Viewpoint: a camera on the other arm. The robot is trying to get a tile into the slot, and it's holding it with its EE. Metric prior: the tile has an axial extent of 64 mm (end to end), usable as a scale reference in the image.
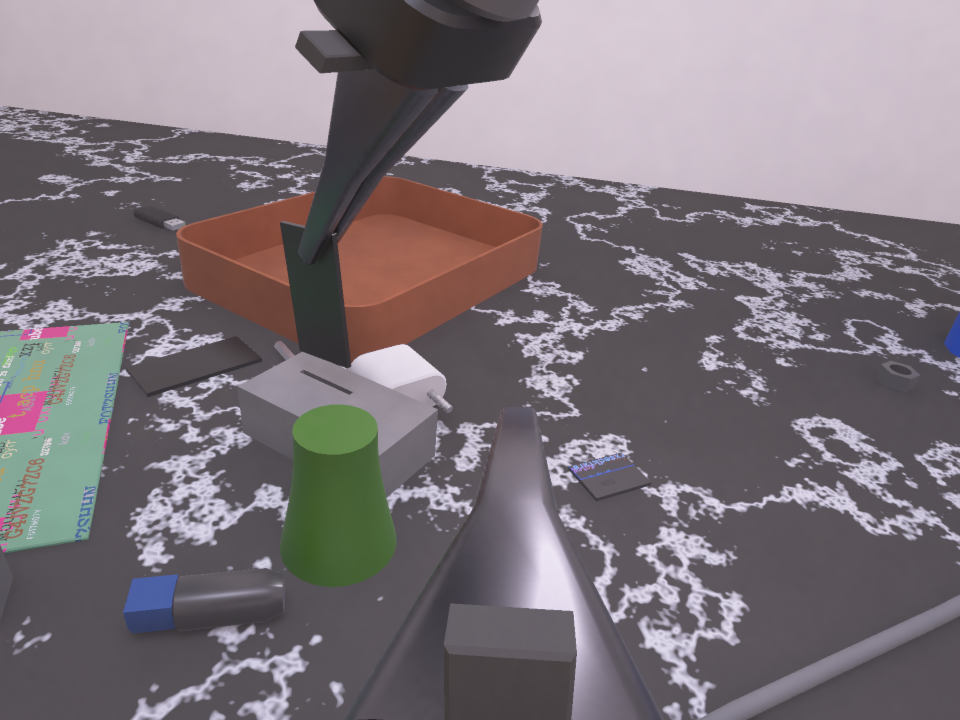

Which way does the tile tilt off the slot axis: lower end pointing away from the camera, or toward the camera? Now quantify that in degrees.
Toward, 2°
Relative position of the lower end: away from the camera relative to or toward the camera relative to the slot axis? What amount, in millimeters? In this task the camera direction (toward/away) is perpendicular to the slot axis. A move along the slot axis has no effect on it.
Away, 0.1 mm
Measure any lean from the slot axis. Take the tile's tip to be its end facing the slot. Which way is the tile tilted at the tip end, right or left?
Right
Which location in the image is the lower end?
(325, 358)
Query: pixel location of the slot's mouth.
(325, 381)
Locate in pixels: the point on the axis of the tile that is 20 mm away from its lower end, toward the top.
(319, 320)
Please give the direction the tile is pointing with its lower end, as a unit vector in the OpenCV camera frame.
[0.00, 0.87, 0.50]
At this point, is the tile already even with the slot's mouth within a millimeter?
No
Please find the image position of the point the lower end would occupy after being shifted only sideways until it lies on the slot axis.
(325, 358)
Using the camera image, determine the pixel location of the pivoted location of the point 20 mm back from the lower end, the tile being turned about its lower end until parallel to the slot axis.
(323, 321)
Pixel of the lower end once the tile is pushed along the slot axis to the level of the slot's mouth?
(325, 381)
